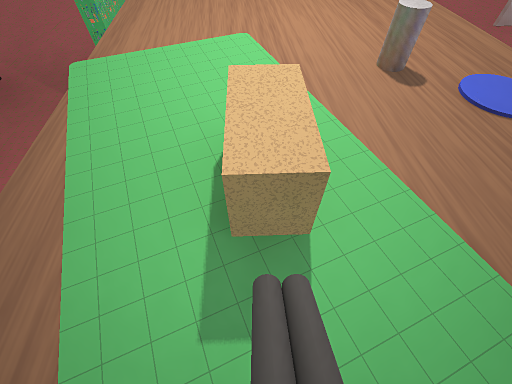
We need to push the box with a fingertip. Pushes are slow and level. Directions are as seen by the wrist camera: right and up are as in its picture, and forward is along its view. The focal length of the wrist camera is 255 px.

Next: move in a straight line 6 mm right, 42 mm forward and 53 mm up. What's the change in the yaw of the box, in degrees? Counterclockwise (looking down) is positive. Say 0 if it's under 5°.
0

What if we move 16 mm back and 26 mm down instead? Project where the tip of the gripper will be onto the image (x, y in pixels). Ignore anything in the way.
(285, 382)

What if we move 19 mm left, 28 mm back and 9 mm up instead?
(227, 296)

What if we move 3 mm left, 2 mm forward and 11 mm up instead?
(273, 261)

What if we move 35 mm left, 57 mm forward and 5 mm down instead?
(216, 263)

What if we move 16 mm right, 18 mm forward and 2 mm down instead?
(310, 279)

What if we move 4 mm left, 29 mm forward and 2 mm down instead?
(268, 272)

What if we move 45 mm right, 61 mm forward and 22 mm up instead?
(340, 220)

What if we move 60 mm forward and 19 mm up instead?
(271, 224)
